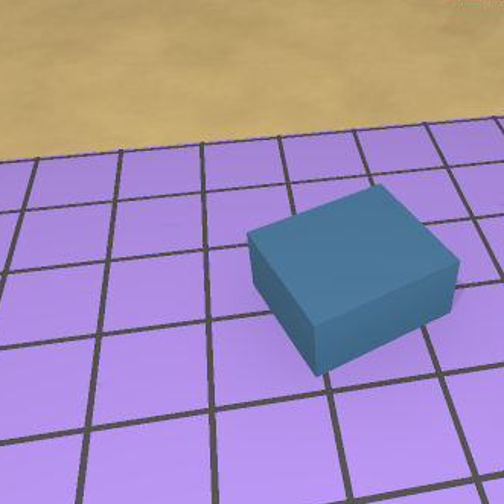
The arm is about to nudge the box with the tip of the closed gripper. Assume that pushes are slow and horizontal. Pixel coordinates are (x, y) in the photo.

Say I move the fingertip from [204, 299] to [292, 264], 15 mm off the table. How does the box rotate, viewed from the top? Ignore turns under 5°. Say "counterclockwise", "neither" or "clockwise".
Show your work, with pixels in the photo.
In the photo, it goes mostly right.
The center of mass is at [350, 273].
The push's line passes above the center of mass.
Pushing right, above the center of mass, turns it clockwise.
Answer: clockwise
